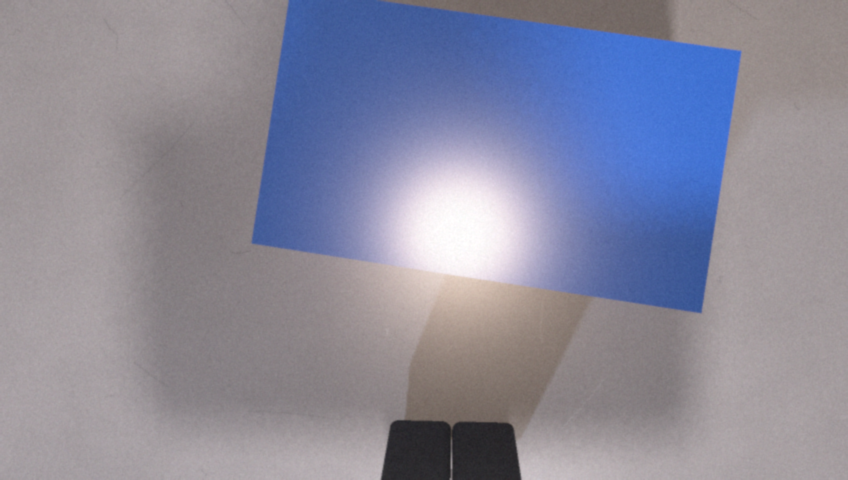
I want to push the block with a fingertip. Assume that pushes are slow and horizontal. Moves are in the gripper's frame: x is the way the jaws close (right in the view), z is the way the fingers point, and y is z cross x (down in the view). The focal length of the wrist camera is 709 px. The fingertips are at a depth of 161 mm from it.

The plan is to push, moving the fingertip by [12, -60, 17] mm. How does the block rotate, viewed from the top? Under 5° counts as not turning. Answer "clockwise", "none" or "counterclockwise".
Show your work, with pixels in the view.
The push goes from [451, 447] to [509, 174].
In the view, it goes mostly up.
The center of mass is at [488, 160]. Projected to the push's height, it's at [485, 167].
The push's line passes right of the center of mass.
Pushing up, right of the center of mass, turns it counterclockwise.
Answer: counterclockwise

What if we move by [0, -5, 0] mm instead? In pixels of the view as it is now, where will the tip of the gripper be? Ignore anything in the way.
[451, 426]
